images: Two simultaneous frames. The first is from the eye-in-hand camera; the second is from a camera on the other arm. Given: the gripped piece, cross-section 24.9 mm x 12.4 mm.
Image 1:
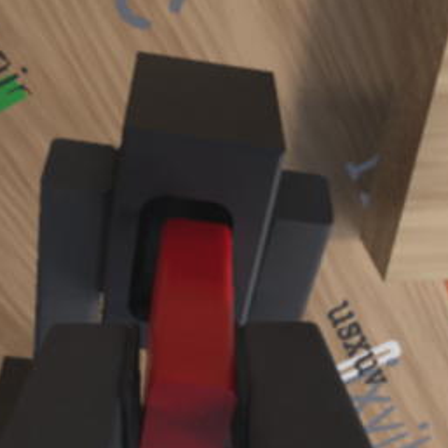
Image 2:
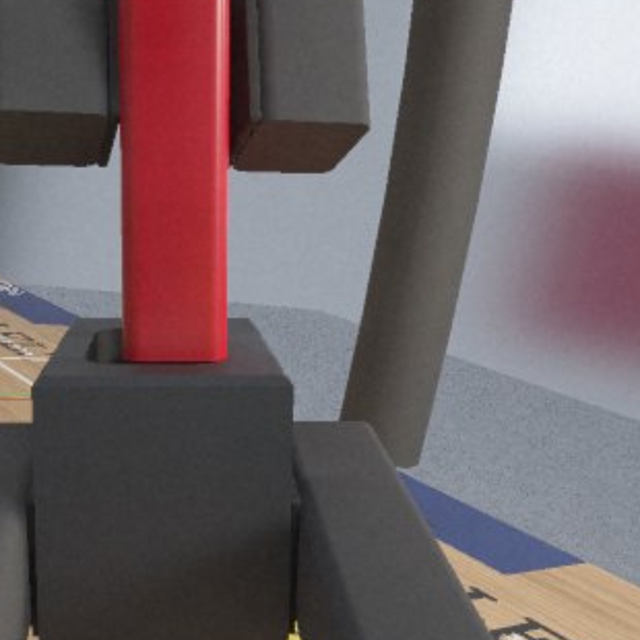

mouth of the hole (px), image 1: (178,265)
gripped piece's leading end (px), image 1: (189,275)
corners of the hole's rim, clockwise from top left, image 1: (142,191), (238,205), (211,331), (124,320)
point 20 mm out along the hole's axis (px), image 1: (175,332)
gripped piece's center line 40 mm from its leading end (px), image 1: (183,427)
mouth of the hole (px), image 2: (156,343)
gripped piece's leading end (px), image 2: (173,344)
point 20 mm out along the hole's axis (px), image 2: (155,189)
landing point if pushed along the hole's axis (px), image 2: (173,346)
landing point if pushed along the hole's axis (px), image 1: (189,275)
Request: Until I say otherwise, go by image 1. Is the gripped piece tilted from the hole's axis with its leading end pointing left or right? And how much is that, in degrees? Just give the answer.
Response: 0°
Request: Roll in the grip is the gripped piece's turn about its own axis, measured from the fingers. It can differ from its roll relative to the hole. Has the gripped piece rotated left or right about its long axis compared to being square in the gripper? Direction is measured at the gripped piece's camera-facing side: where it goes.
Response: right
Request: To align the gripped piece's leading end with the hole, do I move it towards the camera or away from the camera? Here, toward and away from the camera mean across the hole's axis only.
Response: towards
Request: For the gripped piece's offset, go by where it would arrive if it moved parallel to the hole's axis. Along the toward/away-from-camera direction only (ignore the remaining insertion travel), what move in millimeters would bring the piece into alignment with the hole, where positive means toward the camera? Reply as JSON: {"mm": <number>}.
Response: {"mm": 2.2}
